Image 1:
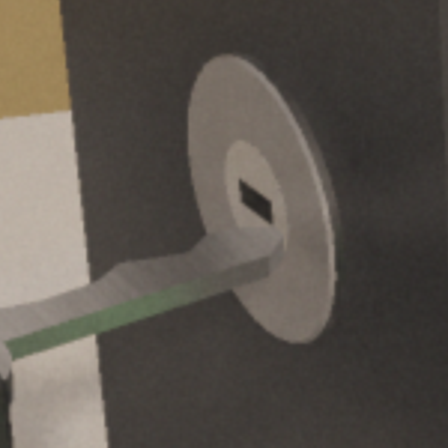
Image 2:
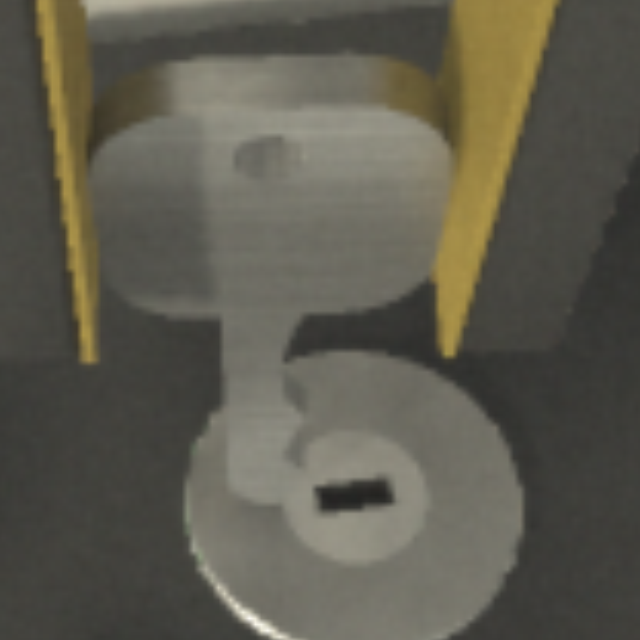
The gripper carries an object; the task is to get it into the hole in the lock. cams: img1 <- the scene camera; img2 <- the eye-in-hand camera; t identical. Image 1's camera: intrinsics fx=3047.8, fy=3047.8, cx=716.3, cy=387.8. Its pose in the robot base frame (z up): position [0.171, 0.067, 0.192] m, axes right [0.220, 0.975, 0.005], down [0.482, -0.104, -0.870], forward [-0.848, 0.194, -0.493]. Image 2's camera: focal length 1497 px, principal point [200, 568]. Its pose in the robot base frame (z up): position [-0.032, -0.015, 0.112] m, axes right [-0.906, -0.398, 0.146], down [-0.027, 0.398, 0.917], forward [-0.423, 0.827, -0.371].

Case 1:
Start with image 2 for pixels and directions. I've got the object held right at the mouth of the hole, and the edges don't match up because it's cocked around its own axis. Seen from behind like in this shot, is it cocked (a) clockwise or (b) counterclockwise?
a

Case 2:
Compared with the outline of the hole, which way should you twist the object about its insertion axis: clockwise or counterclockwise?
Twist it counterclockwise.

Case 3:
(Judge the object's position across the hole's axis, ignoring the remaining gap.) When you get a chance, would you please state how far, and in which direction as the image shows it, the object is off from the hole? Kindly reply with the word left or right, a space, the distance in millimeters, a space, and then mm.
left 7 mm

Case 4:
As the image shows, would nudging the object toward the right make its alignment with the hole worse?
No

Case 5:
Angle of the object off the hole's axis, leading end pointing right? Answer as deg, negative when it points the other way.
2.5

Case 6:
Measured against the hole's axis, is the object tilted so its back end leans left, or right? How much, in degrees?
Left, 2.5°

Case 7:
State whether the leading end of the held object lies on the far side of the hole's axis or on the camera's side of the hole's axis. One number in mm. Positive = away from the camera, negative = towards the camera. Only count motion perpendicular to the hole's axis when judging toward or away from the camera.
-2

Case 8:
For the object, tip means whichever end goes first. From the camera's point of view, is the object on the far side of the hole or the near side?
The near side
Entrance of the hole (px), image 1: [256, 202]
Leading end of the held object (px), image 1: [278, 241]
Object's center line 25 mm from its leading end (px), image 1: [41, 318]
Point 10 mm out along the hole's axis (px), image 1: [163, 228]
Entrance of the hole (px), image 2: [354, 495]
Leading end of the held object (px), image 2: [267, 490]
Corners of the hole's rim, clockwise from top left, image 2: [313, 486], [389, 476], [395, 505], [318, 515]
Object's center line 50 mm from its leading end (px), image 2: [268, 96]
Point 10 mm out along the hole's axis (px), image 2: [367, 442]
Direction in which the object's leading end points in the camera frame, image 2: [0.04, 0.37, 0.93]
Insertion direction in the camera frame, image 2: [-0.01, 0.38, 0.93]
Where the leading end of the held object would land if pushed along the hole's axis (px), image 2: [266, 499]
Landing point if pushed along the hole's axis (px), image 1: [294, 236]

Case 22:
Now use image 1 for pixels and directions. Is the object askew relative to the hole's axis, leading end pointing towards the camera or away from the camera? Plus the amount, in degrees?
Away, 2.5°
